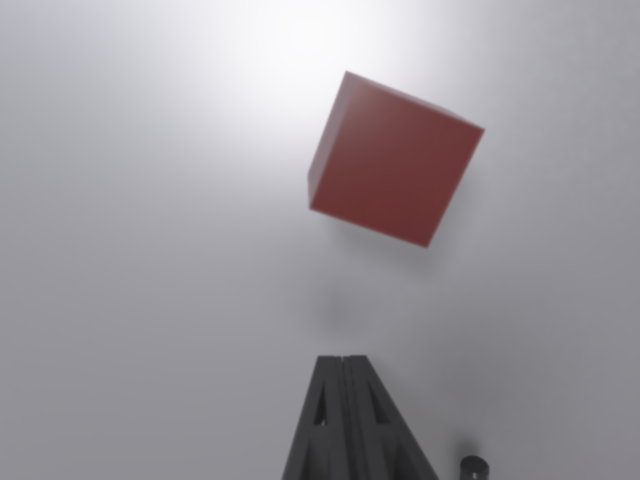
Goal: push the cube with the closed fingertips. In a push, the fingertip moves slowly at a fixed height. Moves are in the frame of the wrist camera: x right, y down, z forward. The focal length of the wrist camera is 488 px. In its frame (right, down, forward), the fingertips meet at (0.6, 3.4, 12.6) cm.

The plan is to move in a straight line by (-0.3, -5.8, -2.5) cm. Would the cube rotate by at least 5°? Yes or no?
Yes

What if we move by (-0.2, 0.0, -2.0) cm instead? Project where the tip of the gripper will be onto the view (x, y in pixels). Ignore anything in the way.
(337, 396)

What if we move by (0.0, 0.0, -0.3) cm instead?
(341, 375)

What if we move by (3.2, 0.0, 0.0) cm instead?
(463, 373)
